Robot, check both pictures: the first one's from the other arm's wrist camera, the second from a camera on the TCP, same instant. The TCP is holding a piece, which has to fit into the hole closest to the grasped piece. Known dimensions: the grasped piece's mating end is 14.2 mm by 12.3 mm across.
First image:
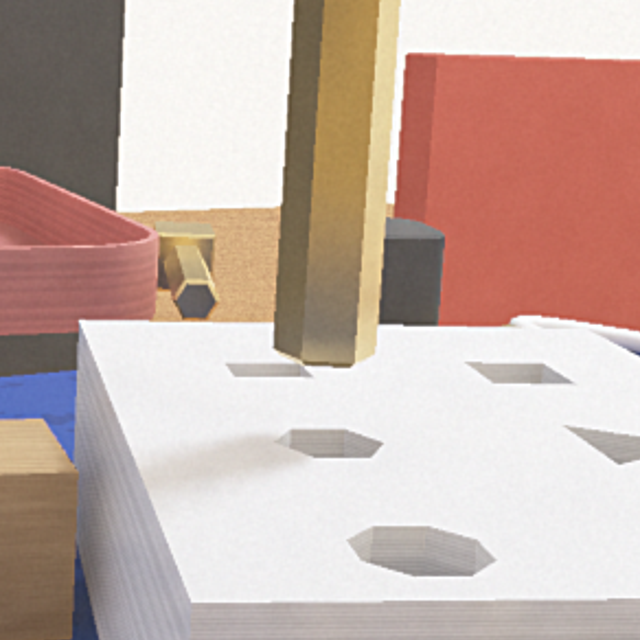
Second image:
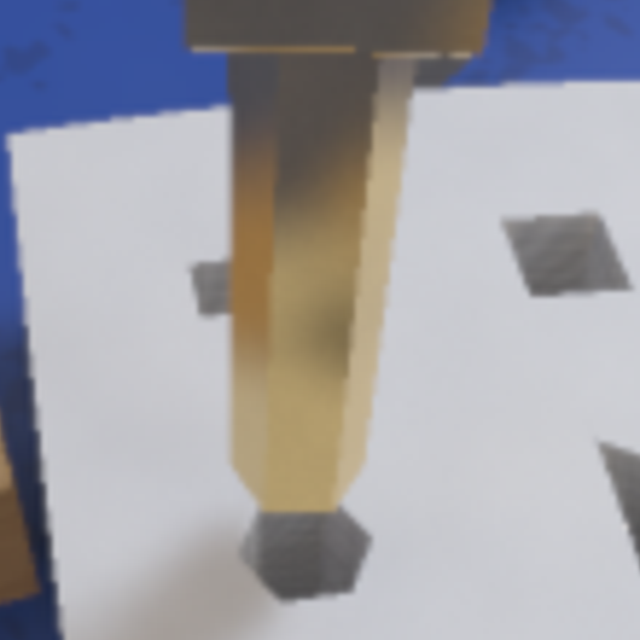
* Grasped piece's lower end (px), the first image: (323, 358)
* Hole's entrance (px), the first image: (329, 442)
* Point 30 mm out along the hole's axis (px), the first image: (344, 226)
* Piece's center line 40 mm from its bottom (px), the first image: (342, 66)
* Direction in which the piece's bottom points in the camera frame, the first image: [-0.05, 0.99, 0.15]
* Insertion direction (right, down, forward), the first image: [-0.05, 0.99, 0.15]
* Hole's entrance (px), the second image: (305, 546)
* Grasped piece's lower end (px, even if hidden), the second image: (296, 469)
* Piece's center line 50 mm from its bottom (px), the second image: (319, 107)
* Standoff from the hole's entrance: 11.2 mm
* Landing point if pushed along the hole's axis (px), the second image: (293, 526)
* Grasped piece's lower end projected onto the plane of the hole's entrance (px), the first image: (318, 436)
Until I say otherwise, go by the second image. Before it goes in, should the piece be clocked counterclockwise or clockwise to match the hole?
counterclockwise
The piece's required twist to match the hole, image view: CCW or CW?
CCW
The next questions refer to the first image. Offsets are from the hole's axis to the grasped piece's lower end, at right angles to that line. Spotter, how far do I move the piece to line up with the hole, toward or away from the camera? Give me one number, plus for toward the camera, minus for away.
+2.5 mm
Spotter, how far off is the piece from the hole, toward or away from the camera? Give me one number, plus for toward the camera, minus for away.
-2.5 mm
